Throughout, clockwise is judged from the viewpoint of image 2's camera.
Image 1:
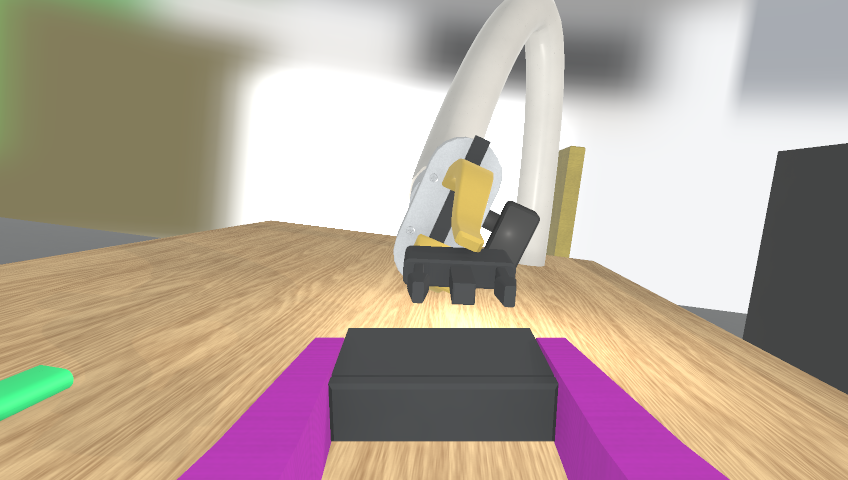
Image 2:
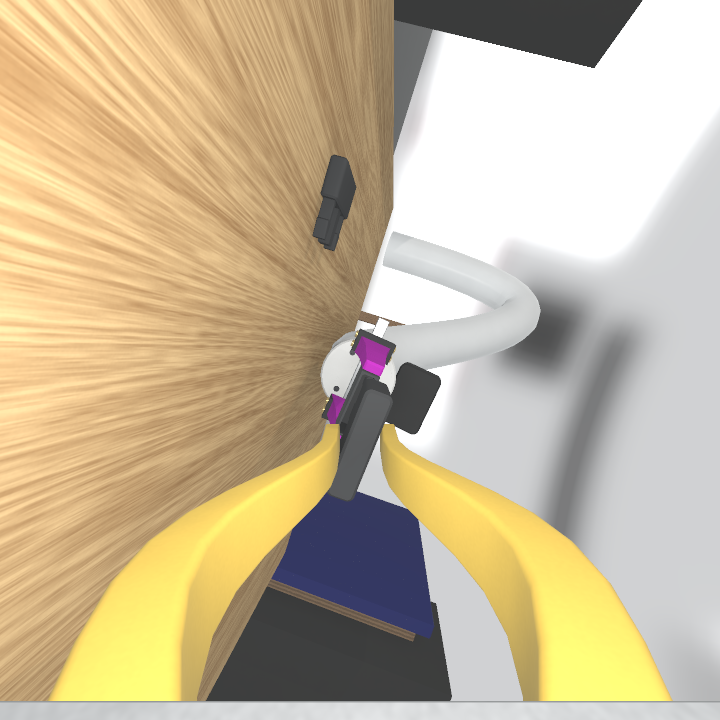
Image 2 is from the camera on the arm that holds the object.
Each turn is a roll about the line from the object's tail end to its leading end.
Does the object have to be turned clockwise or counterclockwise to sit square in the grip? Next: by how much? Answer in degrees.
21° counterclockwise
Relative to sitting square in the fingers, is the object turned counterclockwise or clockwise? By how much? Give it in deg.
21° clockwise
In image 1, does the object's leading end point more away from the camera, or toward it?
Toward
